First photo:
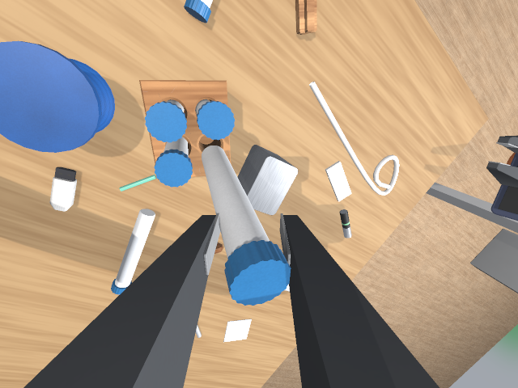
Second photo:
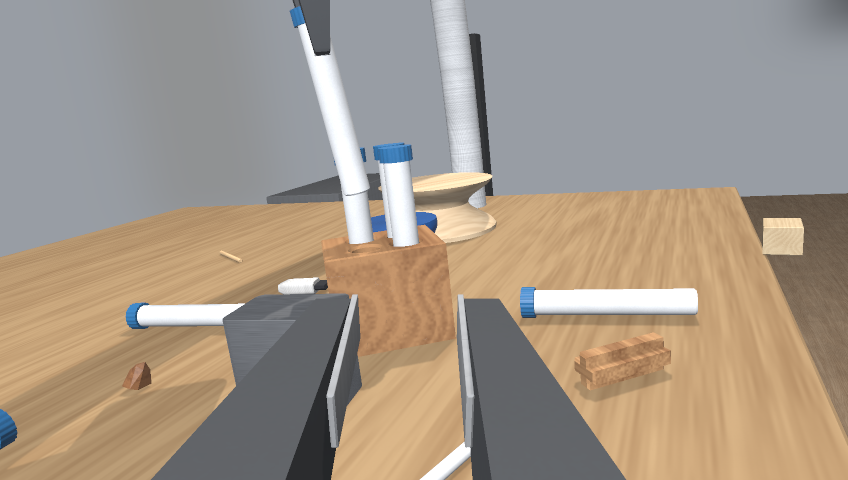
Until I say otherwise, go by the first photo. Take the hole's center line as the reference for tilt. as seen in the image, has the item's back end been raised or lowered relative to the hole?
it's been lowered.
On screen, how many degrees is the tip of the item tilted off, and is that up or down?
7°, up
